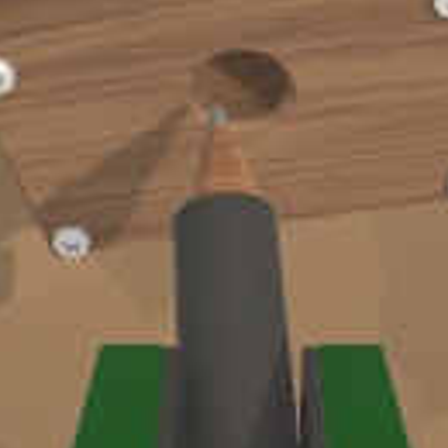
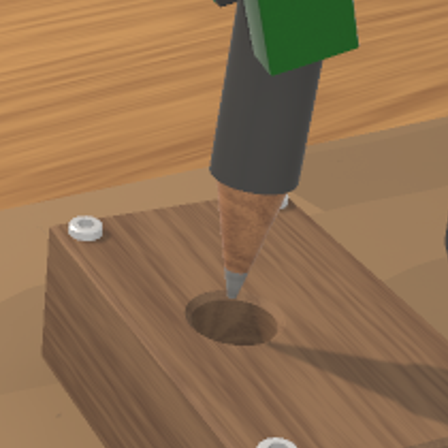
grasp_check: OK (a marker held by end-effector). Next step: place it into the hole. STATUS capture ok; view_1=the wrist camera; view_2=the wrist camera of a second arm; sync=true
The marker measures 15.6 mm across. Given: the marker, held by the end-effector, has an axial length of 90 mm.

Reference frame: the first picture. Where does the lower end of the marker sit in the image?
(216, 108)
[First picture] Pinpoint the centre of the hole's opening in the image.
(240, 92)
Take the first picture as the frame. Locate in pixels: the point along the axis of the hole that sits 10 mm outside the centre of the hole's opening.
(241, 132)
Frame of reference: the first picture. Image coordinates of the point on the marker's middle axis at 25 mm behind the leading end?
(225, 229)
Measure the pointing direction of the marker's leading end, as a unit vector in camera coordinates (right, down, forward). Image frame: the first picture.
[-0.06, -0.86, 0.51]
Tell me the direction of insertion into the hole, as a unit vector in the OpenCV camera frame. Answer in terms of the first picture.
[-0.02, -0.83, 0.56]
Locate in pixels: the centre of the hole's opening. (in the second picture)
(235, 316)
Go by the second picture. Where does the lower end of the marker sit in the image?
(231, 296)
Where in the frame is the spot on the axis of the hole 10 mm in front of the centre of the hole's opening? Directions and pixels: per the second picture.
(241, 270)
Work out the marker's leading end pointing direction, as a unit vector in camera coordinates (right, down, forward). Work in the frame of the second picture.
[-0.14, 0.90, 0.41]
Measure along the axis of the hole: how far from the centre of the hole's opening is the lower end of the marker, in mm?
7.1 mm
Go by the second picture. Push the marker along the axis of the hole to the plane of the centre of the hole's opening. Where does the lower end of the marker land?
(227, 330)
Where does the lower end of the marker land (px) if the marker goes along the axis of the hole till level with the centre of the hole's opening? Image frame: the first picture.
(216, 80)
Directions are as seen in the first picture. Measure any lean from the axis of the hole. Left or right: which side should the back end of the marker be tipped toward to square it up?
Left
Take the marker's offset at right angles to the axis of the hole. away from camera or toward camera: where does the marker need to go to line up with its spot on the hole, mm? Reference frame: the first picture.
away from camera, 2.8 mm
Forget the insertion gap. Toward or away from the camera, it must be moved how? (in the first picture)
Away from the camera
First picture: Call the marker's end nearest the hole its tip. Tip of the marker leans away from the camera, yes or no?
No
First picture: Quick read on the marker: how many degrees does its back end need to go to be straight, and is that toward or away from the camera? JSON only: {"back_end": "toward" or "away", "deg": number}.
{"back_end": "toward", "deg": 4}
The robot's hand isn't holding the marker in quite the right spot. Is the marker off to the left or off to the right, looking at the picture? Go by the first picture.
It's off to the left.
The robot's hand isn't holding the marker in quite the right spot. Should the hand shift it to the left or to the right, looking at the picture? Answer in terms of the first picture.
It should shift it to the right.
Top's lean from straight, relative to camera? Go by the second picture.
3° away from the camera.
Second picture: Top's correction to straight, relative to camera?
3° toward the camera.
